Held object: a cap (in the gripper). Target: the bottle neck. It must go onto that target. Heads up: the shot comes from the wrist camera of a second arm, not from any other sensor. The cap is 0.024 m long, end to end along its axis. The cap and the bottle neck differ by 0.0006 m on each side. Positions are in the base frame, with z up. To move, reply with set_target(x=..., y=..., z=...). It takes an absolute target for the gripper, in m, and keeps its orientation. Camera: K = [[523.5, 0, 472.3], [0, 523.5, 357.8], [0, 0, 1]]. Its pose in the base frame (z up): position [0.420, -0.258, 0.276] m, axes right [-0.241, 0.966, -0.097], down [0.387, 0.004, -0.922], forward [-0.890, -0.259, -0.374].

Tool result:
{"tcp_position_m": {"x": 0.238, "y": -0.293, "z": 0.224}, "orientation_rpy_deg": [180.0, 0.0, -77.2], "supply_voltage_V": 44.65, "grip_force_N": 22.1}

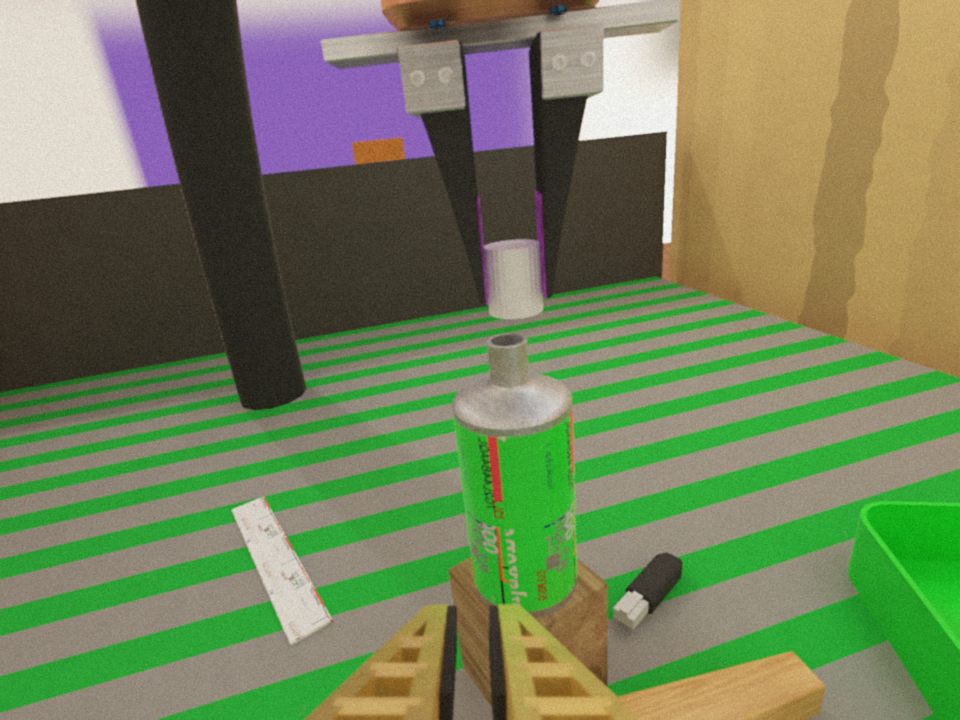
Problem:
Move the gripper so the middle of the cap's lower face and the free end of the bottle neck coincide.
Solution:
set_target(x=0.249, y=-0.295, z=0.217)

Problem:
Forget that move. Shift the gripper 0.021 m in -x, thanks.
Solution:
set_target(x=0.217, y=-0.293, z=0.224)

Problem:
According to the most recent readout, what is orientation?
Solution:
[180.0, 0.0, -77.2]
